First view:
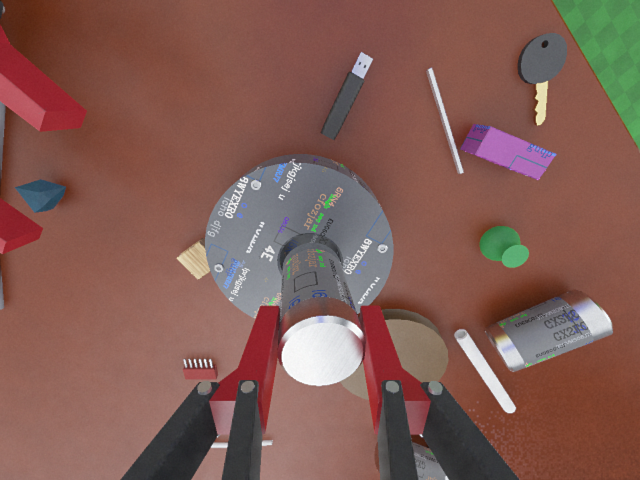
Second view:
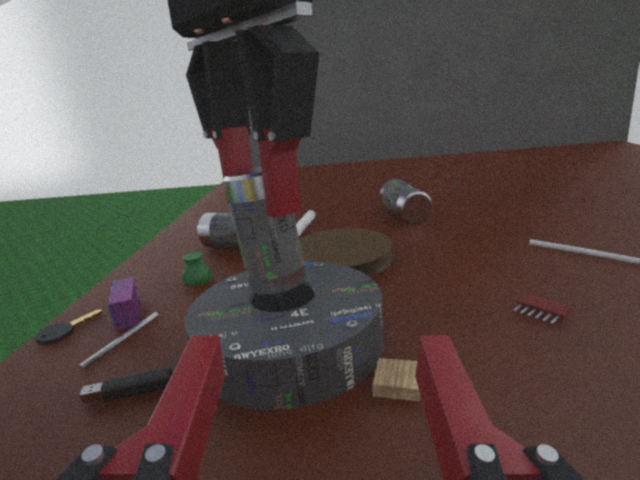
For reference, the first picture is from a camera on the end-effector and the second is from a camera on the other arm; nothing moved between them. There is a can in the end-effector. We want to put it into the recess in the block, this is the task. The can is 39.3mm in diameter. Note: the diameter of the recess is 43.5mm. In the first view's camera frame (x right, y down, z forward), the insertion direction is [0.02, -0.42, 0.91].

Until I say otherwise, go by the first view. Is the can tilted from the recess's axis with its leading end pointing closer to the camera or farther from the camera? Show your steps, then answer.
If it were straight, the can would be seen about 31° from end-on
It's seen about 29° from end-on
Its tail end leans 31 - 29 = 2° closer to the camera, so its leading end points farther from the camera
Answer: Farther
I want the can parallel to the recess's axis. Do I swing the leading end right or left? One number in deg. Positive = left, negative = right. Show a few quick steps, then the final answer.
Leading end at (311, 268)
50 mm back along its center line: (317, 314)
If it were straight, that would be at (307, 316)
The difference has a component of 9.7 px right
At about 1.91 px/mm, that's 9.7 / 1.91 = 5.1 mm
Its tail end leans asin(5.1 / 50) = 6° that way, so its leading end points left
Answer: -6
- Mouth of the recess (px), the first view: (310, 263)
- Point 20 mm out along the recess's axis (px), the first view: (308, 278)
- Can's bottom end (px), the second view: (279, 284)
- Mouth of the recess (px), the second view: (282, 294)
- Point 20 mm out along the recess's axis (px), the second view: (279, 268)
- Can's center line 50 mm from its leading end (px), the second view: (263, 214)
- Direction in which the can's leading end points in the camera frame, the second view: [0.18, 0.94, 0.28]
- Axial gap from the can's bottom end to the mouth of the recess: 8.2 mm
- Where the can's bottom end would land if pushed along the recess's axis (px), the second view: (280, 294)
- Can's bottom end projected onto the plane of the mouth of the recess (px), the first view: (312, 262)
